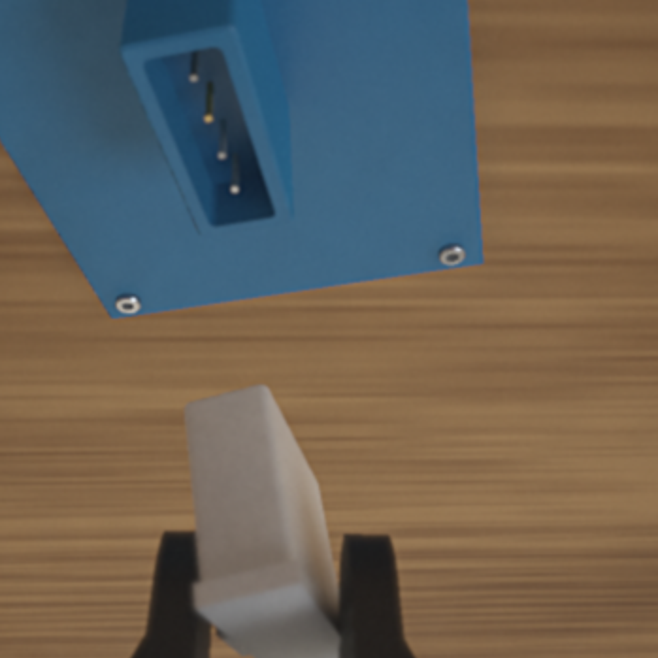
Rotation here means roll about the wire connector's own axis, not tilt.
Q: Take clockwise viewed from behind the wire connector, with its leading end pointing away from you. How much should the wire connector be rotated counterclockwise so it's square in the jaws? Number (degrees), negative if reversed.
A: -14
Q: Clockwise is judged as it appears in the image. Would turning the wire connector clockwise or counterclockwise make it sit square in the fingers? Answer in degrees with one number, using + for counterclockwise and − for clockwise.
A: -14
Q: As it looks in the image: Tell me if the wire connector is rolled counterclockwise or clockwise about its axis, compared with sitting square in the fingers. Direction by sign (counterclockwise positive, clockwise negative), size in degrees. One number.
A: 14
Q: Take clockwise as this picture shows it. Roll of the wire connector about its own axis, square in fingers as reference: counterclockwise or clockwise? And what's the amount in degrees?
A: Counterclockwise, 14°
